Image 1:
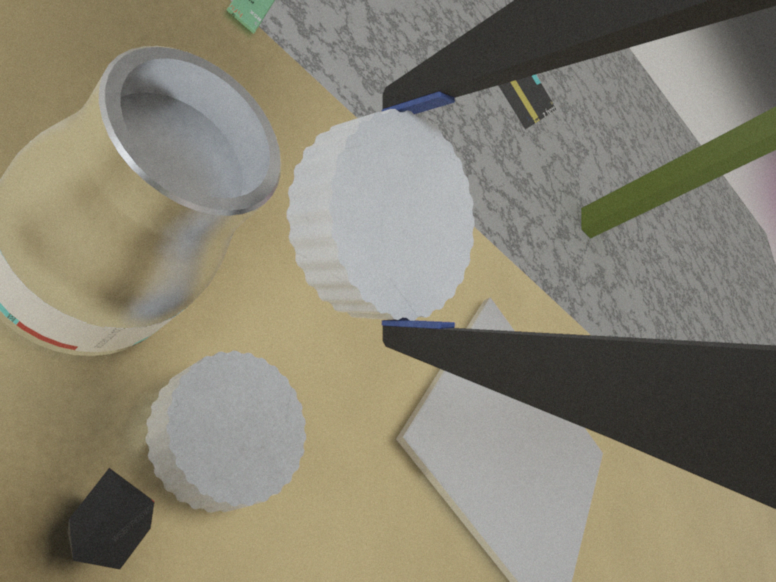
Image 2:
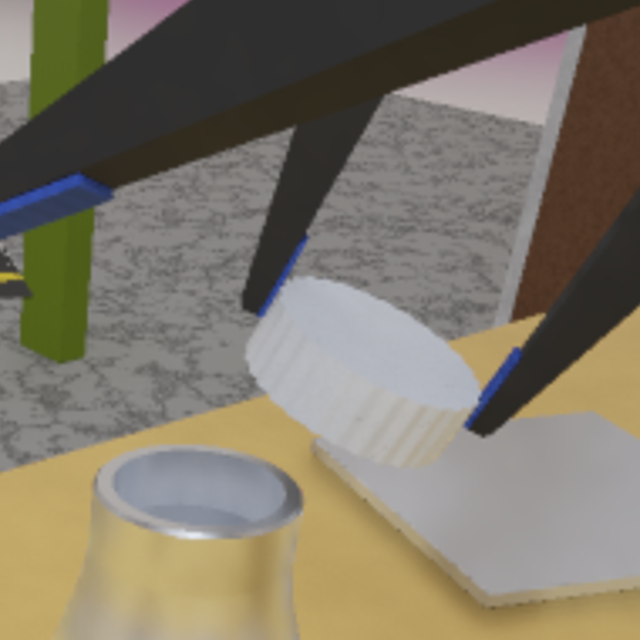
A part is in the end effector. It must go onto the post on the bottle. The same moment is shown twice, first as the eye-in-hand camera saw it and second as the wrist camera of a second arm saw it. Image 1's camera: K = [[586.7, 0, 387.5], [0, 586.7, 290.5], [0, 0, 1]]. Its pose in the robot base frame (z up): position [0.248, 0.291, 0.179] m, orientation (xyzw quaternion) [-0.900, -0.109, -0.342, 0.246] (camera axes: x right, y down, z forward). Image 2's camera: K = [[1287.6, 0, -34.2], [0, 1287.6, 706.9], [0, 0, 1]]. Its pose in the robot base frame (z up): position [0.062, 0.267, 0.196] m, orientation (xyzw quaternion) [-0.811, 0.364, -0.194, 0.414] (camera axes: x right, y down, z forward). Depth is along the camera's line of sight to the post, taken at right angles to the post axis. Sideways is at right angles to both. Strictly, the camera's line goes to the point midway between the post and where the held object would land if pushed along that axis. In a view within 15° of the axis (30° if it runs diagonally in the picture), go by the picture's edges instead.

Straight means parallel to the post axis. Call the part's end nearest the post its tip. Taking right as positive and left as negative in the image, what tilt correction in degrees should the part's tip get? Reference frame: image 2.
21°

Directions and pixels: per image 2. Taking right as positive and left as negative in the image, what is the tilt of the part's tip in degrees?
-21°

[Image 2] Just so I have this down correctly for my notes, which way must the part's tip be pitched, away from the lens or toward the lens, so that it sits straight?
Toward

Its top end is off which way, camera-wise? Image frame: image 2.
Toward the camera.

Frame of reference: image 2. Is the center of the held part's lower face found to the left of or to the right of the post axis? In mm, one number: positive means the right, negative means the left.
27

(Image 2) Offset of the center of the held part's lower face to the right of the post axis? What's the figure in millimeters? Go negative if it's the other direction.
27

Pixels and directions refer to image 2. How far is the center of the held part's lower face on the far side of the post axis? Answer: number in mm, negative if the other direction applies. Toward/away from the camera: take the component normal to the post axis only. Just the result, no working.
34

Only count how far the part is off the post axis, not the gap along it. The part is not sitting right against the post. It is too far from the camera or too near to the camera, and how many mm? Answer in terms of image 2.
Too far from the camera, by 34 mm.
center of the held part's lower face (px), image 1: (367, 221)
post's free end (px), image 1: (201, 127)
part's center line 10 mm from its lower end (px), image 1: (396, 217)
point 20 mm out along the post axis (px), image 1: (247, 73)
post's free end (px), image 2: (198, 486)
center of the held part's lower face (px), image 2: (343, 398)
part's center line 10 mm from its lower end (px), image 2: (368, 359)
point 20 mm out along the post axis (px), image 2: (210, 393)
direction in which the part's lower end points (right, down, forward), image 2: [-0.36, 0.67, 0.65]
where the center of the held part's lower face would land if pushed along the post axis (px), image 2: (335, 437)
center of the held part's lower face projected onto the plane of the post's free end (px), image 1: (345, 237)

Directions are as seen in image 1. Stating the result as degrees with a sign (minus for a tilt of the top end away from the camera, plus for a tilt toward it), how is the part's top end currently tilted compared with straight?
+15°

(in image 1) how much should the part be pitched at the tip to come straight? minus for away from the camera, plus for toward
+15°
